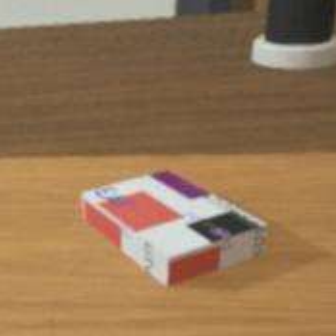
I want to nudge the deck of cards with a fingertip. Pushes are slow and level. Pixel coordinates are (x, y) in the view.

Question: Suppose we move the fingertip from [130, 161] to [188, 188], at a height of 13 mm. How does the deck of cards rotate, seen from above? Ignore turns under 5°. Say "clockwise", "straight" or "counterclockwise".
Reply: clockwise
